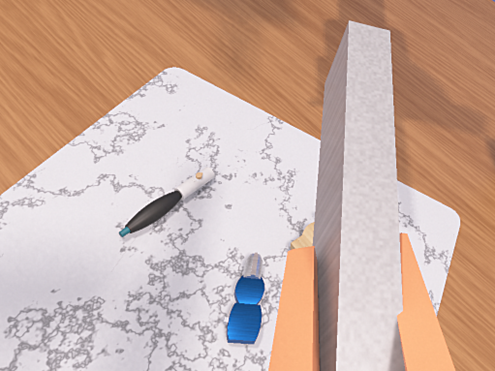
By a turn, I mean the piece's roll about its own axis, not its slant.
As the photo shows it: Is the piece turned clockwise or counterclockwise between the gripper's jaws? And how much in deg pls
clockwise, 20°

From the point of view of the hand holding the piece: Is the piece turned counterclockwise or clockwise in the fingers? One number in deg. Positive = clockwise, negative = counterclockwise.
20
